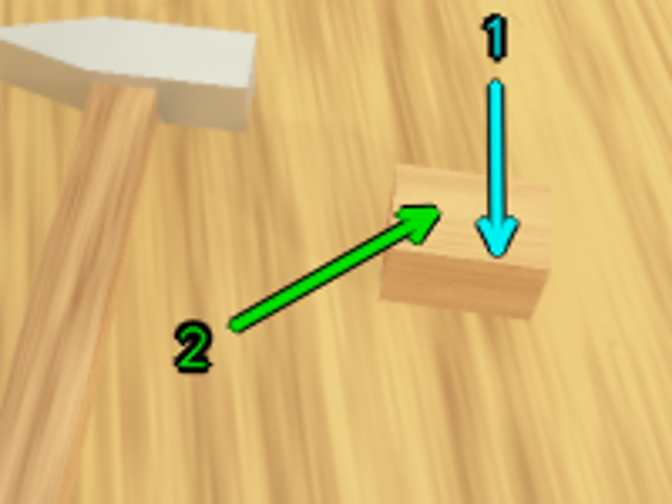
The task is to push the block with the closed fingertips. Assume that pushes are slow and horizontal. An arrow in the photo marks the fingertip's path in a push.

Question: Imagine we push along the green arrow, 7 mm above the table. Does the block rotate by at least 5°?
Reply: Yes
